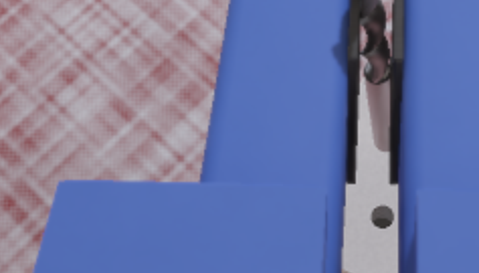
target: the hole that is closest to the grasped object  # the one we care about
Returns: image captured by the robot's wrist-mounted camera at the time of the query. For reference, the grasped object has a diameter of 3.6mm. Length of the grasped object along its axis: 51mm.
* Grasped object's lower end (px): [386, 141]
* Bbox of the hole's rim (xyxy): [370, 205, 394, 228]
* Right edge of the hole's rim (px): [394, 217]
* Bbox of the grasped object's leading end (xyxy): [373, 129, 398, 153]
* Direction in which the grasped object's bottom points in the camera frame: [0.04, 0.57, 0.82]
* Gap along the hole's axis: 32.0 mm
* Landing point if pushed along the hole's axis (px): [382, 216]

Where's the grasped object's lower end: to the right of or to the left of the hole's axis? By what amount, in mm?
0.0 mm

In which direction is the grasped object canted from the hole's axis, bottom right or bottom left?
Right

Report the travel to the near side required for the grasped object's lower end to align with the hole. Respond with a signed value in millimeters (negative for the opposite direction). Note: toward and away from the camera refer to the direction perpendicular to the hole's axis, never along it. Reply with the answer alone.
0.0
